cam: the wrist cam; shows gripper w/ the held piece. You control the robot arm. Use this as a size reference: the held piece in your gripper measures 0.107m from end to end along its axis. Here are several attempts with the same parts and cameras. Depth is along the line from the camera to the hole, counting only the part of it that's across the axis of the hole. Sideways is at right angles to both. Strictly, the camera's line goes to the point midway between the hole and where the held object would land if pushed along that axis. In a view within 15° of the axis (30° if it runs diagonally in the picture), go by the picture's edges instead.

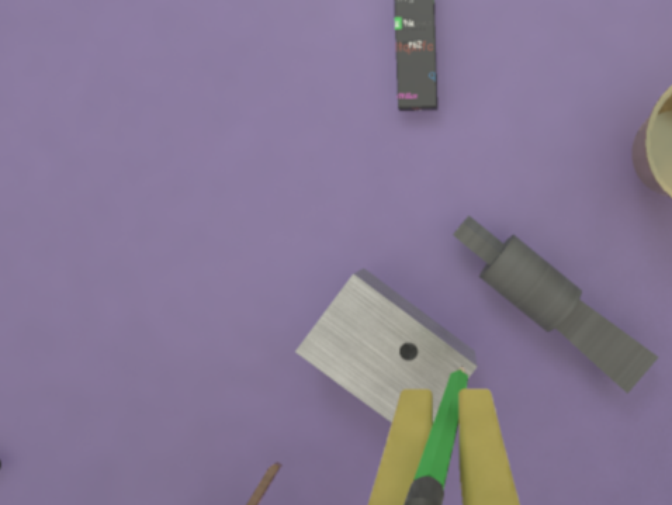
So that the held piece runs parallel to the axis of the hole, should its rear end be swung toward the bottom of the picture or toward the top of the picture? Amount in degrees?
0°
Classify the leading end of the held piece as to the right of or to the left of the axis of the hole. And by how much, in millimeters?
right, 21.8 mm
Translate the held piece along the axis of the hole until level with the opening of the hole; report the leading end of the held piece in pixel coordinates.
(461, 354)

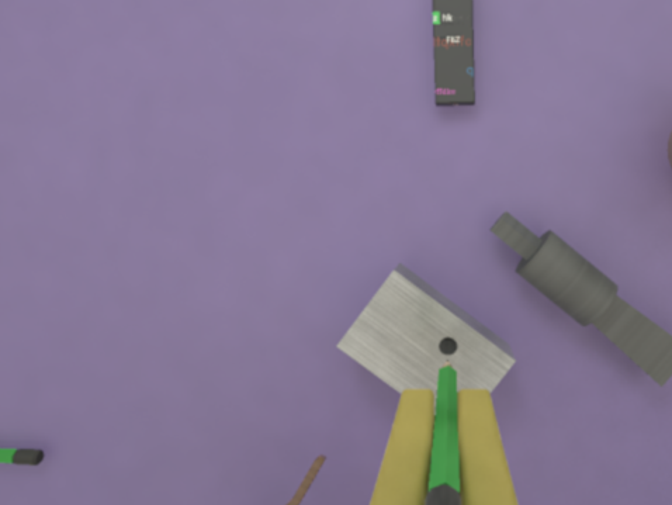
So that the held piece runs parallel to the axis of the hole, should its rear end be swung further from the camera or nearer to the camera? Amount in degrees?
0°
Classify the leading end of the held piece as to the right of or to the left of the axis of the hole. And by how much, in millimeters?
0.0 mm
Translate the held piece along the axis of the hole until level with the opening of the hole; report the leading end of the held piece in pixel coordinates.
(448, 346)

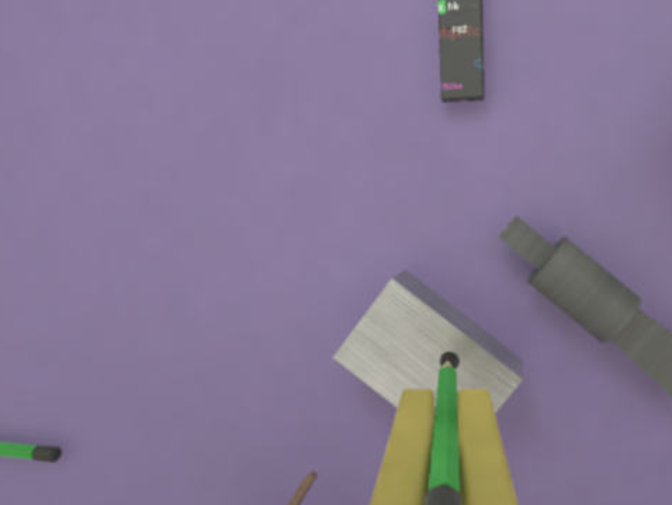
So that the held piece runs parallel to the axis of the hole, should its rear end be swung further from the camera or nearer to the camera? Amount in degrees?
further, 3°
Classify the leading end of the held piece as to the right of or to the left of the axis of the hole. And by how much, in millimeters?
left, 0.6 mm
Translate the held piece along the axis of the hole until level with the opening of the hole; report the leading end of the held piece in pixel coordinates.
(449, 357)

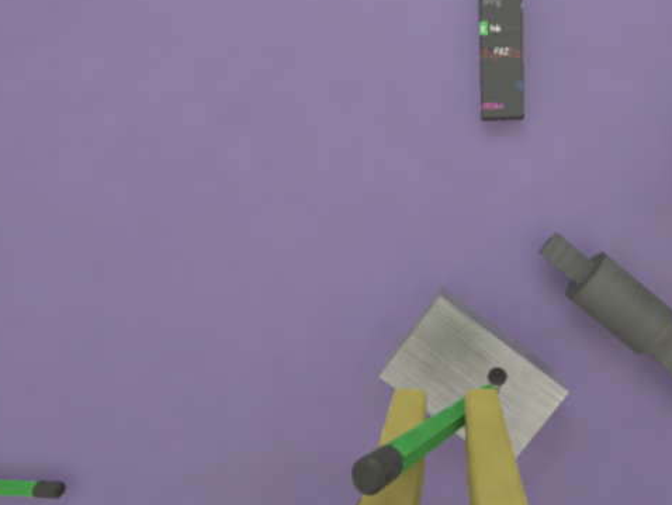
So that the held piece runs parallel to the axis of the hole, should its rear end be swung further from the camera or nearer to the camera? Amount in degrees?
further, 14°
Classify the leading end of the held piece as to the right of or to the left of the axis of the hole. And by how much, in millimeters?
0.0 mm
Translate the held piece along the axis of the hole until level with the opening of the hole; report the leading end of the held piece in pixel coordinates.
(497, 376)

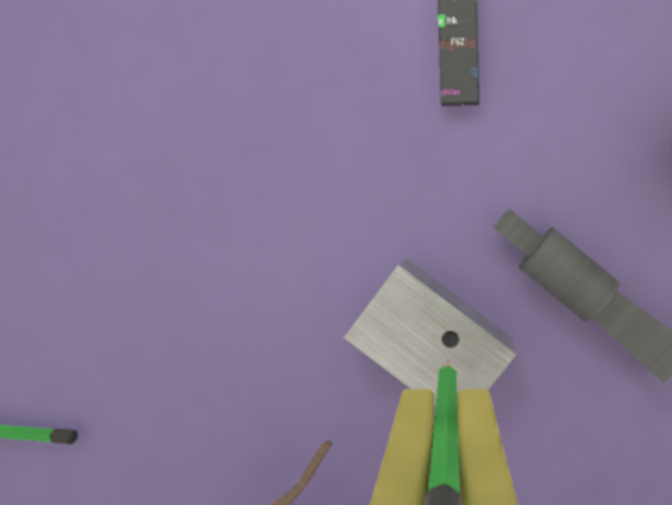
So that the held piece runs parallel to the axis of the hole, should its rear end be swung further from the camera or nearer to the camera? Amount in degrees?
further, 1°
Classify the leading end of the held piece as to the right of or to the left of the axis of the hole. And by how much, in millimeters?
right, 1.1 mm
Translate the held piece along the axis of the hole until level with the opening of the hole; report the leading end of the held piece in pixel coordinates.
(452, 341)

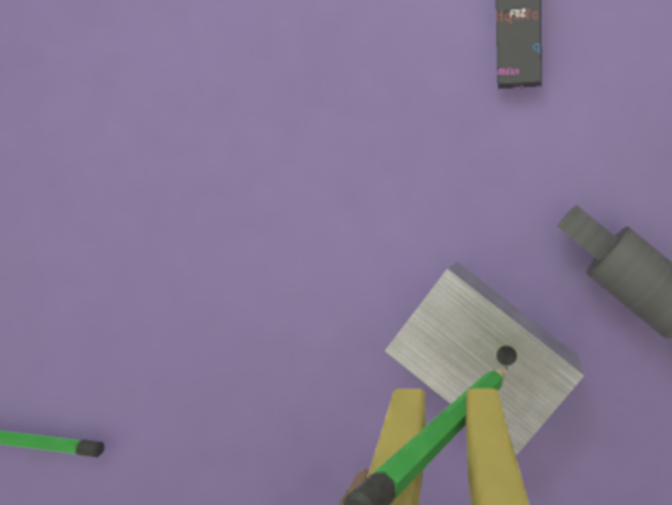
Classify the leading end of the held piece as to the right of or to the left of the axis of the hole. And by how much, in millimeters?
right, 0.8 mm
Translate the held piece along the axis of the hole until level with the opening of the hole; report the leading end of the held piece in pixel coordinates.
(506, 367)
